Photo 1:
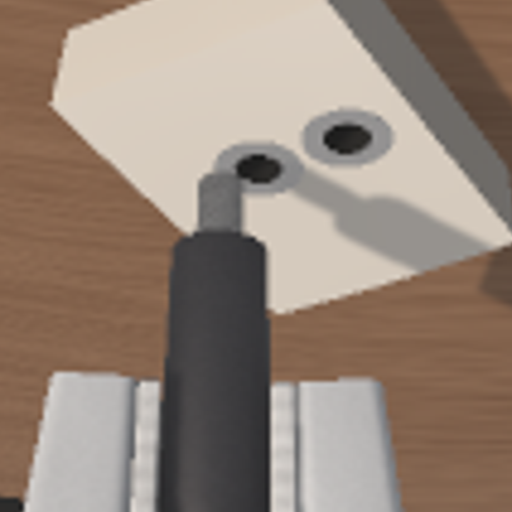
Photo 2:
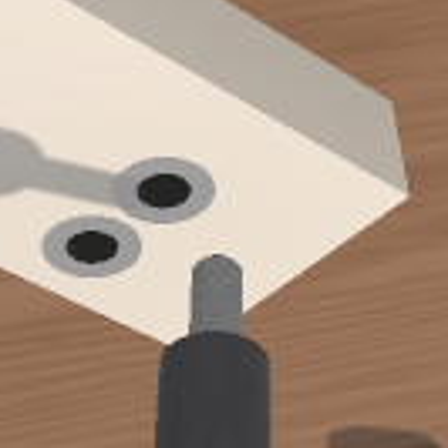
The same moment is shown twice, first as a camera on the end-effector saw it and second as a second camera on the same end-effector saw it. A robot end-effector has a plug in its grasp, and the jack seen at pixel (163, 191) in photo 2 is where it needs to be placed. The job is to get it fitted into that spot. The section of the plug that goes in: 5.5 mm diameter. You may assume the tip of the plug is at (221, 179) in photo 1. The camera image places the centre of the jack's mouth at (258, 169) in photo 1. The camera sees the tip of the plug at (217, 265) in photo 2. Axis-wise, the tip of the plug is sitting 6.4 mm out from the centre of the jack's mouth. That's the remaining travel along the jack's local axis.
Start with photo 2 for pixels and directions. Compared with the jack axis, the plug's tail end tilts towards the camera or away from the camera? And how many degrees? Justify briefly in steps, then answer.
Tip at (217, 265)
10 mm back along its center line: (215, 354)
If it were straight, that would be at (220, 356)
The difference has a component of 1.3 px towards the camera
At about 5.68 px/mm, that's 1.3 / 5.68 = 0.2 mm
Its tail end leans asin(0.2 / 10) = 1° that way, so its tip points away from the camera
Final answer: 1° towards

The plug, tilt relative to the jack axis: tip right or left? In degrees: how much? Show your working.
Tip at (217, 265)
10 mm back along its center line: (215, 354)
If it were straight, that would be at (220, 356)
The difference has a component of 5.1 px left
At about 9.91 px/mm, that's 5.1 / 9.91 = 0.5 mm
Its tail end leans asin(0.5 / 10) = 3° that way, so its tip points right
Final answer: 3° right

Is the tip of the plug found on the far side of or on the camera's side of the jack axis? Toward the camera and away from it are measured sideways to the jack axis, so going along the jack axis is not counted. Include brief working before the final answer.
Photo 2: tip at (217, 265), jack at (163, 191)
Photo 1: tip at (221, 179), jack at (258, 169)
Let g be the gap along the axis, d the offset away from photo 2's camera, and s the offset to the right in photo 2
s ≈ 5.8 mm
In photo 2 it looks 7.6 mm out along the axis: 0.8 g + 0.6 d - 0.01 s = 7.6
In photo 1 it looks 1.5 mm out along the axis: 0.79 g - 0.59 d - 0.17 s = 1.5
Solving: g = 6.4 mm, d = 4.3 mm
Final answer: Far side
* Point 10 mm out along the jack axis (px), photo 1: (255, 231)
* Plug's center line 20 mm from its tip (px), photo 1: (218, 321)
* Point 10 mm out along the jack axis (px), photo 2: (162, 274)
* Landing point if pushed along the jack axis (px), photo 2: (215, 213)
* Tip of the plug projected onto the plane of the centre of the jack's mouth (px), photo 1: (224, 139)
